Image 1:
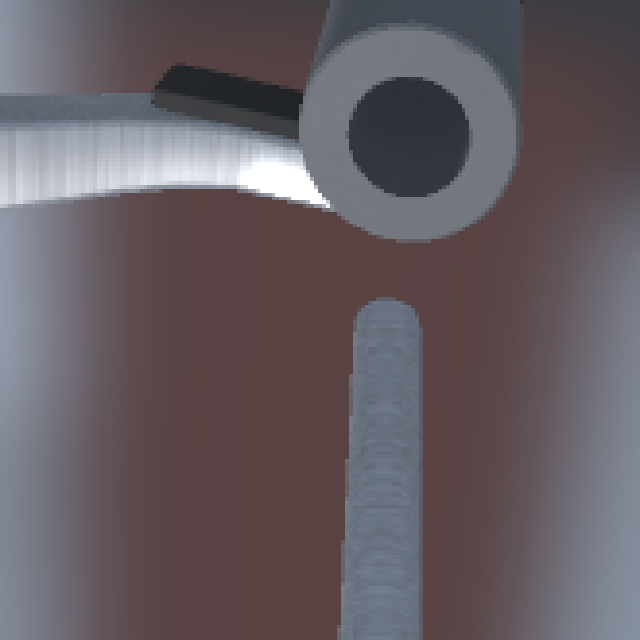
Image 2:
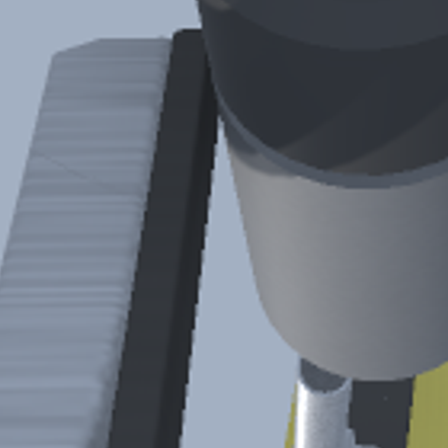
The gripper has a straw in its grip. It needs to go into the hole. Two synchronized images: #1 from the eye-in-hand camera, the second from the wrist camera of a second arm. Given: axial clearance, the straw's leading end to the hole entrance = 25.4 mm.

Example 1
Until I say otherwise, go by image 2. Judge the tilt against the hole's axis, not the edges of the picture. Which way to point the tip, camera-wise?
Away from the camera.
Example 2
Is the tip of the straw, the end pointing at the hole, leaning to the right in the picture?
Yes
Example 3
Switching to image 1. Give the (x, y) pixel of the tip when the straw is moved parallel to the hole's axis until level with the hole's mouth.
(404, 198)
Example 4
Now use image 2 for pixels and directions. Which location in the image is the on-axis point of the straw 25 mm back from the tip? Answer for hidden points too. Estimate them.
(319, 436)
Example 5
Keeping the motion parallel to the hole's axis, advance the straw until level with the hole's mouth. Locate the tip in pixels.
(310, 248)
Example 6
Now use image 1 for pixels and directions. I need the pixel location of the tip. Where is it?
(387, 327)
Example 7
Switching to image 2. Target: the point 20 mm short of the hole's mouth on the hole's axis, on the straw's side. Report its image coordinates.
(386, 348)
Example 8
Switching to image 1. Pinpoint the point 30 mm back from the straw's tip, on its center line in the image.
(382, 565)
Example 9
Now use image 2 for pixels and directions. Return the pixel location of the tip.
(325, 366)
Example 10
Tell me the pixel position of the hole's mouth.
(382, 252)
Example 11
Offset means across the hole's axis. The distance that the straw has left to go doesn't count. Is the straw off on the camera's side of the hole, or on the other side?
the other side
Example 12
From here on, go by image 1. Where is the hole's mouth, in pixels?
(409, 138)
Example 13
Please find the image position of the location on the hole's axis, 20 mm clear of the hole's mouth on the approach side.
(395, 232)
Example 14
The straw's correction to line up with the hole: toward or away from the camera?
Toward
